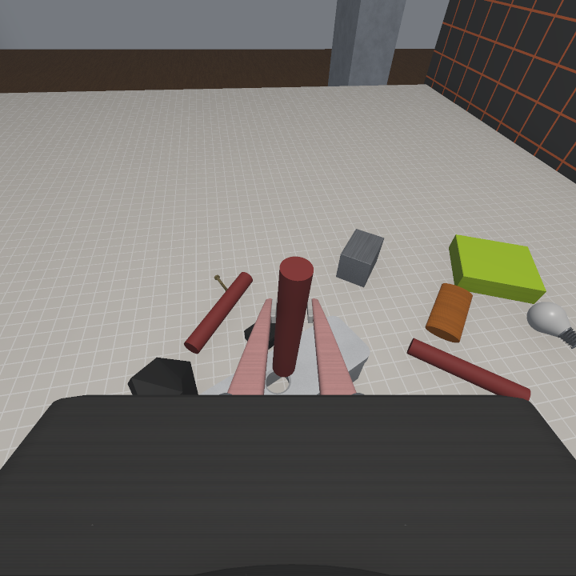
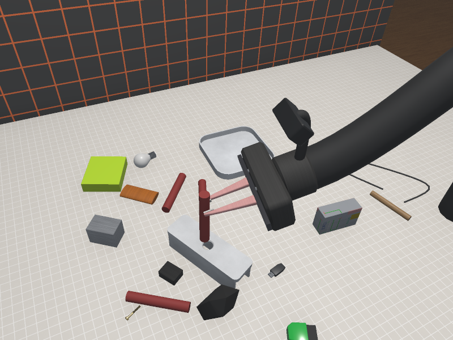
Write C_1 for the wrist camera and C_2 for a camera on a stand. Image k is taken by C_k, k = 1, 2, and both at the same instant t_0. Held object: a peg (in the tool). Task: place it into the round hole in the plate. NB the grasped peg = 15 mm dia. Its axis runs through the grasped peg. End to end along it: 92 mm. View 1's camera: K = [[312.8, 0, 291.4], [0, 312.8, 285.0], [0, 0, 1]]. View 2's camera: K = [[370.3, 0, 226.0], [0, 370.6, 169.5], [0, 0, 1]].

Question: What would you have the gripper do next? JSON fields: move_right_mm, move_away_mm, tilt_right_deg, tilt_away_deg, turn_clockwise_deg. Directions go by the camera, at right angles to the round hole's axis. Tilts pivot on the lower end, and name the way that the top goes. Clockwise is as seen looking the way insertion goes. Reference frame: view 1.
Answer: {"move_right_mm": -3.9, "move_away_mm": -4.3, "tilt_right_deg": -2, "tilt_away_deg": 0, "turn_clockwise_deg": 0}
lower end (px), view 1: [283, 366]
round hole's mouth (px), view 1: [277, 380]
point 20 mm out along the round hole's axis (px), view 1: [277, 366]
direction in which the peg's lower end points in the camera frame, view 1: [-0.08, 0.66, 0.75]
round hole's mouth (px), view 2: [207, 244]
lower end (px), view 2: [204, 238]
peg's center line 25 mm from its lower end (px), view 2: [204, 227]
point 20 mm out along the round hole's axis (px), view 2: [208, 236]
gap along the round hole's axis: 12.3 mm
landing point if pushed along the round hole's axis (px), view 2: [204, 243]
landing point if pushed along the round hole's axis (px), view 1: [283, 374]
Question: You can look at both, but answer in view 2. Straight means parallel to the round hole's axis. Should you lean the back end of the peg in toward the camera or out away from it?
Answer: toward
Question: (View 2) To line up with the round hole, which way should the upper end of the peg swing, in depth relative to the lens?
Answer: Toward the lens
